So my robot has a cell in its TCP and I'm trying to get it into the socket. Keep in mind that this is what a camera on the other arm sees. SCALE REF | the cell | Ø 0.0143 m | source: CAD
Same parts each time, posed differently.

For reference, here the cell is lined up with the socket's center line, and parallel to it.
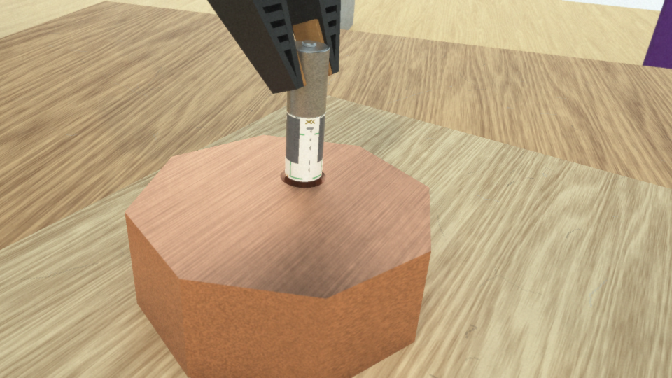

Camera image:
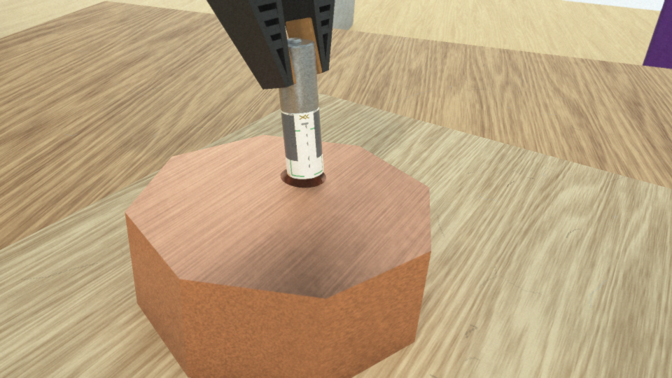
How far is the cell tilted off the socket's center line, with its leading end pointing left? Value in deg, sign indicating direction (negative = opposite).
-7

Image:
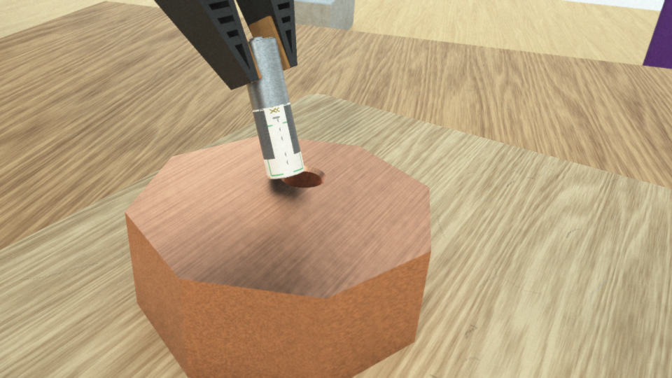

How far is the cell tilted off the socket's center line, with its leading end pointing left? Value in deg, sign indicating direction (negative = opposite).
-14

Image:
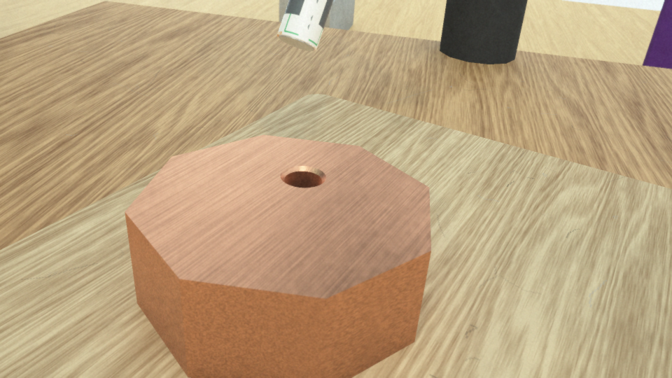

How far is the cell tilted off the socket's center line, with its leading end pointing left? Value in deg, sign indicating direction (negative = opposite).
17

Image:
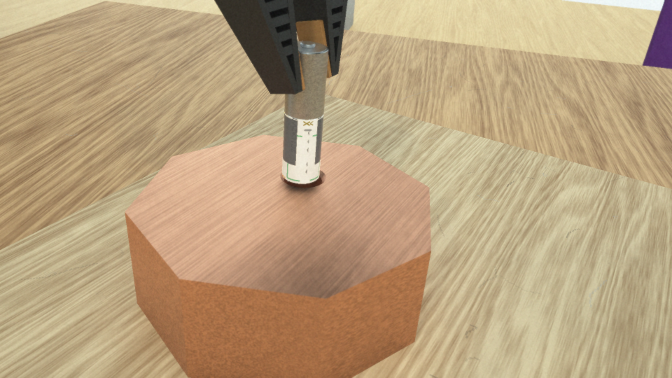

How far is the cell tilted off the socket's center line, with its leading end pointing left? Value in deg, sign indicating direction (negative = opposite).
1

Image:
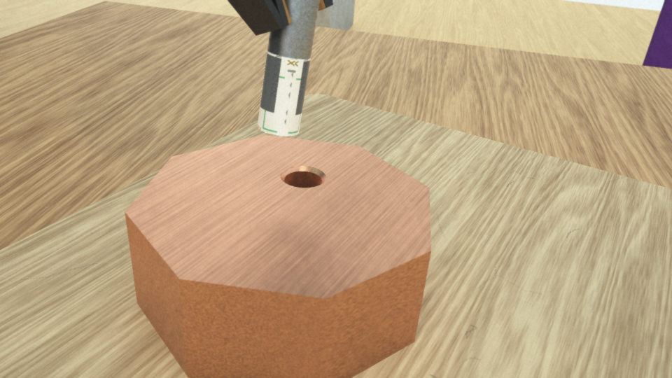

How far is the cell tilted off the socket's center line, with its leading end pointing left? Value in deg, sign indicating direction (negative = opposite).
7
